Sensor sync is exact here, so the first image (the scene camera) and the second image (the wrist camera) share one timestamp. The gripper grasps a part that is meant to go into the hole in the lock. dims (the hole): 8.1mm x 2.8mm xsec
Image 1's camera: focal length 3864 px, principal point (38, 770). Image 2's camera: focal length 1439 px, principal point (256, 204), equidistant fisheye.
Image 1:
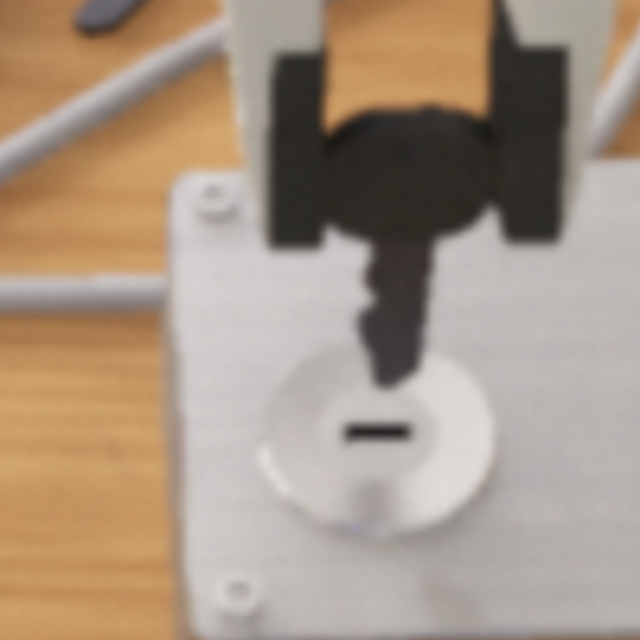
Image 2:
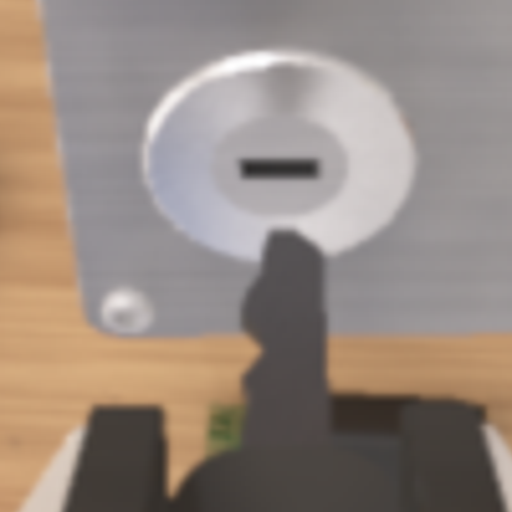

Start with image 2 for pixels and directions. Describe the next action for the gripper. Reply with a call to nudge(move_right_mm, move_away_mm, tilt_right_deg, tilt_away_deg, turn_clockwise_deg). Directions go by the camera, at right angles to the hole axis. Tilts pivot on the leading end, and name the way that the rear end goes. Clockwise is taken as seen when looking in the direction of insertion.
nudge(-0.1, 0.0, 0, 0, 0)
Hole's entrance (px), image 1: (377, 432)
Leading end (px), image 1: (384, 380)
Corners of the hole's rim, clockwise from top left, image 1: (341, 424), (412, 422), (414, 441), (343, 443)
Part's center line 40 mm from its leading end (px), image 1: (410, 145)
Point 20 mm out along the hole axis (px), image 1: (389, 324)
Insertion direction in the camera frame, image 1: [0.01, 0.52, 0.85]
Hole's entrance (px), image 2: (280, 167)
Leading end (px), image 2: (281, 236)
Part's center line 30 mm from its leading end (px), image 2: (284, 496)
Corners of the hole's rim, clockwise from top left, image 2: (239, 157), (320, 157), (320, 178), (239, 178)
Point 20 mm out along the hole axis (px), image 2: (280, 315)
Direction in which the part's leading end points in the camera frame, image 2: [0.00, -0.68, 0.73]
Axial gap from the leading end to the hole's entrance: 9.9 mm
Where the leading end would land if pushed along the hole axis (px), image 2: (281, 167)
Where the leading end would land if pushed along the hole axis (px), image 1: (378, 432)
